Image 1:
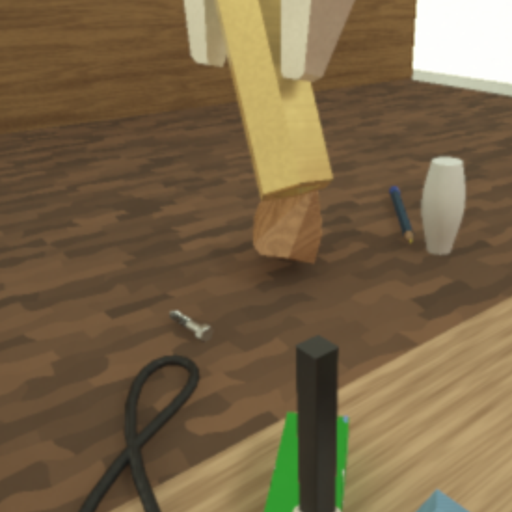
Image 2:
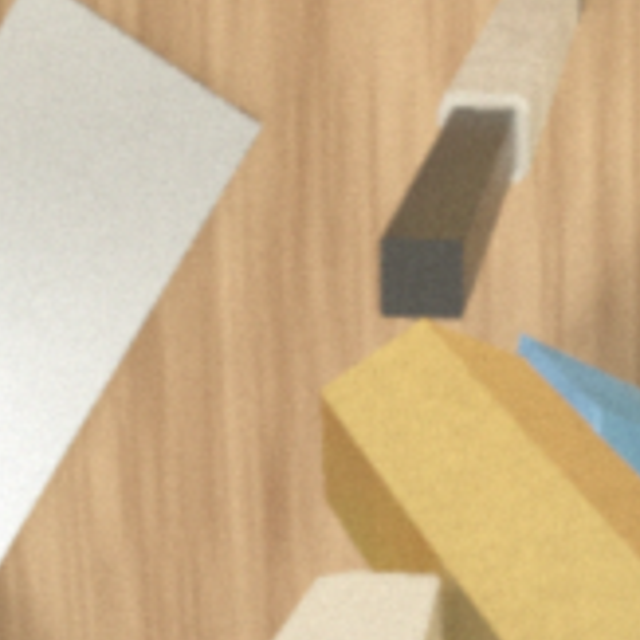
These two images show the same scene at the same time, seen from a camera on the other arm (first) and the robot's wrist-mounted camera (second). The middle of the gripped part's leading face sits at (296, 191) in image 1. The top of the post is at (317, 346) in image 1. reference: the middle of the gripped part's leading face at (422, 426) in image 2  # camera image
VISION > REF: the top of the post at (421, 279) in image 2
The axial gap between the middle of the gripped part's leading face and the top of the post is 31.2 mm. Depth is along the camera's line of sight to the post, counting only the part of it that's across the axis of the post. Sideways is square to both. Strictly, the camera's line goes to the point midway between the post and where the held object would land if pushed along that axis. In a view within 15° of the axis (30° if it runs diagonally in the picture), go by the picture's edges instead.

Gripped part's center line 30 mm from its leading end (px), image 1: (258, 28)
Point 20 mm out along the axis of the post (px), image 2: (379, 372)

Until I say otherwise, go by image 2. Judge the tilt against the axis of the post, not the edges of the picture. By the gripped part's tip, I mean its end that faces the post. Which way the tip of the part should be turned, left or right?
It should be turned to the right.

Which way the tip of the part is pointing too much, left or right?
It points too much to the left.
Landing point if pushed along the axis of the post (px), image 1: (299, 339)

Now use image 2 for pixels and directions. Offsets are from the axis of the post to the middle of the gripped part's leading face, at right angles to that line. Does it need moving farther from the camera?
Yes.

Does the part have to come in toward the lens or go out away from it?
out
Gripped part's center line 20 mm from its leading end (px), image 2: (565, 601)
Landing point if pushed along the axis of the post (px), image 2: (478, 268)
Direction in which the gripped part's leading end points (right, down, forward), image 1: [0.23, 0.97, 0.01]
